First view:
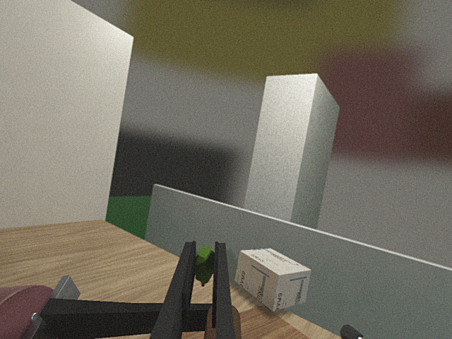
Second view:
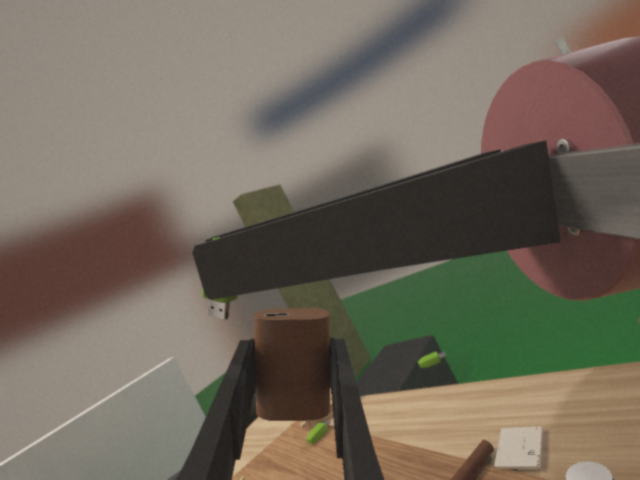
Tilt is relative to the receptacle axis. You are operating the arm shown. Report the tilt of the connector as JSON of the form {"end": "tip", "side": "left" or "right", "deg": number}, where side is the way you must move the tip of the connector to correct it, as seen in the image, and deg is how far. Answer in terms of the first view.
{"end": "tip", "side": "left", "deg": 5}
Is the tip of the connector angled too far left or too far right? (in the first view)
Too far right
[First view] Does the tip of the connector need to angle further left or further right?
Further left
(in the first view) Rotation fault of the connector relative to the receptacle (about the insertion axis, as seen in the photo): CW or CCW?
CW
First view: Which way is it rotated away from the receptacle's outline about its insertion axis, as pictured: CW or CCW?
CW
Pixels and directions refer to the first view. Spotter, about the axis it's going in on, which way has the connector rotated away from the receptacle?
Clockwise
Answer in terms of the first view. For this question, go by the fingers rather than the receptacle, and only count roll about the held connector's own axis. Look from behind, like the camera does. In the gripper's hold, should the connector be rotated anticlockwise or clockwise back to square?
It should be rotated anticlockwise by 24 degrees.
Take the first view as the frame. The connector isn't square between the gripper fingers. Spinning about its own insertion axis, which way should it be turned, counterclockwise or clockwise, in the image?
counterclockwise
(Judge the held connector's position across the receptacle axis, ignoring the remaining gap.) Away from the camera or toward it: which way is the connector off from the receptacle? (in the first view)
away
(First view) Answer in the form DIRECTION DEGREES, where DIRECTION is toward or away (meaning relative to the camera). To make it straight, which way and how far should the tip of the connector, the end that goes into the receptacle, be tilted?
toward 8
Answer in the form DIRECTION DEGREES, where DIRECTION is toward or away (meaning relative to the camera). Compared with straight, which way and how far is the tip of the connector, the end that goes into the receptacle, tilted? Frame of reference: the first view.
away 8
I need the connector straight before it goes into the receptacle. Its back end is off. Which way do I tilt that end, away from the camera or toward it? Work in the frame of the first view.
Away from the camera.
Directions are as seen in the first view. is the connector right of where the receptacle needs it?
no
